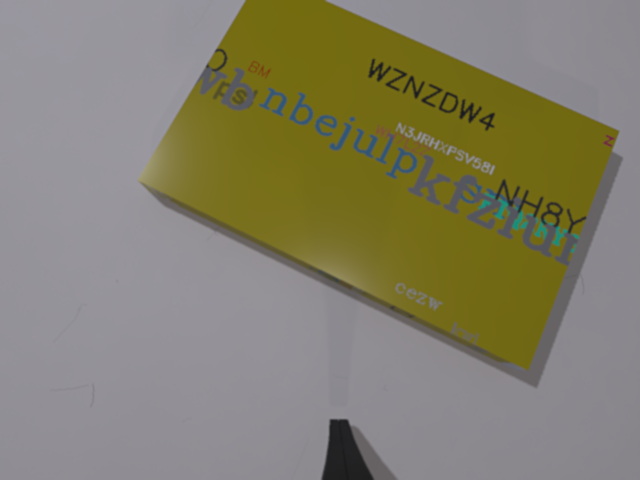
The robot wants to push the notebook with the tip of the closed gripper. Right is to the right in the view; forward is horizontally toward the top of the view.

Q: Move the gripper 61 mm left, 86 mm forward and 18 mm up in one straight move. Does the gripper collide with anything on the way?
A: No.

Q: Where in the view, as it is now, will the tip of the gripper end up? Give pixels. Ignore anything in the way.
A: (148, 147)

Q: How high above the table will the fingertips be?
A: 22 mm

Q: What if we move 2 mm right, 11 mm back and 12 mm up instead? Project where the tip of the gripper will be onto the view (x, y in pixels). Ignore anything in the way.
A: (347, 472)

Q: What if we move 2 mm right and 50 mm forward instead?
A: (342, 269)

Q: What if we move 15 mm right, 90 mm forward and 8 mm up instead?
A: (381, 151)
